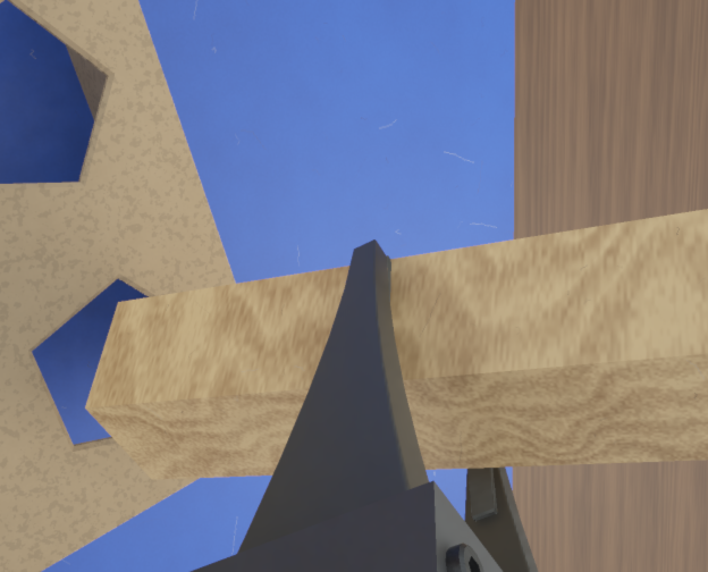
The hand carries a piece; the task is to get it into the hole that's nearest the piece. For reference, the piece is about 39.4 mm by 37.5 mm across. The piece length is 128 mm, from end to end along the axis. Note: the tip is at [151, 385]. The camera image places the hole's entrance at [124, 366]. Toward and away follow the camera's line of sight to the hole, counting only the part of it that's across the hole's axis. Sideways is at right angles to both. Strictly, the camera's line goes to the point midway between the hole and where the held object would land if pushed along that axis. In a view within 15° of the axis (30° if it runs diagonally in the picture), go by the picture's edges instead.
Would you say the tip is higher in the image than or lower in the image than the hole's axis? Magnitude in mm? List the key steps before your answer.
Tip at [151, 385], hole at [124, 366]
Gap along the axis ≈ 18.7 mm
Pushed straight in, it lands at [121, 368]
Its miss has a component of 2.5 px toward the bottom of the picture
Scale that way ≈ 4.27 px/mm
Offset = 2.5 / 4.27 = 0.6 mm
=> lower, 0.6 mm

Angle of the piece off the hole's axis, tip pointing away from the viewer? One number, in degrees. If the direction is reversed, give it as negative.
-16

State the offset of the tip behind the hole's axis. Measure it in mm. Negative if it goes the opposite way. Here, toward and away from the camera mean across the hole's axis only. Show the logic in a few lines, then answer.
Tip at [151, 385], hole at [124, 366]
Gap along the axis ≈ 18.7 mm
Pushed straight in, it lands at [121, 368]
Its miss has a component of 1.4 px toward the viewer
Scale that way ≈ 3.91 px/mm
Offset = 1.4 / 3.91 = 0.4 mm
=> -0.4

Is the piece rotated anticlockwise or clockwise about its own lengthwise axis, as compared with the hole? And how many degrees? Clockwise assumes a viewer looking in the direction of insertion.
anticlockwise, 19°
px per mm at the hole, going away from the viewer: 3.9
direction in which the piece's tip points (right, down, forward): [-0.89, 0.12, 0.43]
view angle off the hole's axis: 23°
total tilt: 30°
